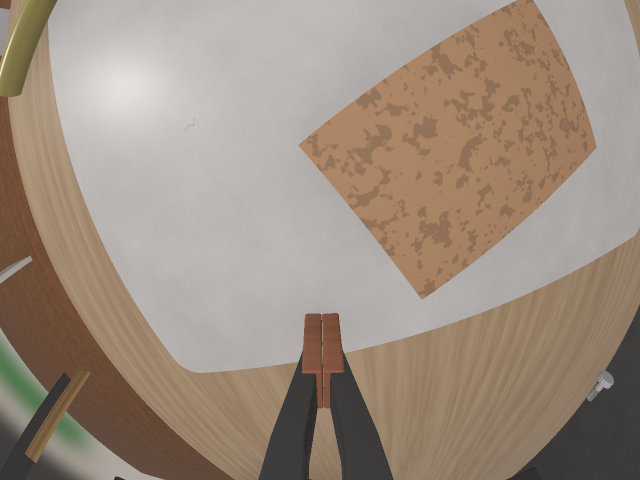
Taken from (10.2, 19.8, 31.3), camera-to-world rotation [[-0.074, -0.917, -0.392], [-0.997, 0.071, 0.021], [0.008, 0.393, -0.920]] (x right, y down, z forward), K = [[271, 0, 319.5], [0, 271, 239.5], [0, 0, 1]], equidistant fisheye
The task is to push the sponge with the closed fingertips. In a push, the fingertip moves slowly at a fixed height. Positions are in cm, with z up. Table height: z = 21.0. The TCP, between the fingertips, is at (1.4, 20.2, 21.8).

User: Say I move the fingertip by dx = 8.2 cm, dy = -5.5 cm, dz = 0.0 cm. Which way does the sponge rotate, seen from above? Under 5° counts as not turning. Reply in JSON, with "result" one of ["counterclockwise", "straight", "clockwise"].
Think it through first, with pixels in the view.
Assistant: The push goes from (322, 334) to (453, 145).
In the view, it goes mostly up.
The center of mass is at (473, 134). Projected to the push's height, it's at (464, 133).
The push's line passes through the center of mass.
Pushing up, through the center of mass, slides it with almost no turn.
Answer: {"result": "straight"}

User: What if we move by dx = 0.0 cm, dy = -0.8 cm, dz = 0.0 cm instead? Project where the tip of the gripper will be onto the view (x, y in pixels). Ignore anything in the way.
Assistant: (339, 333)
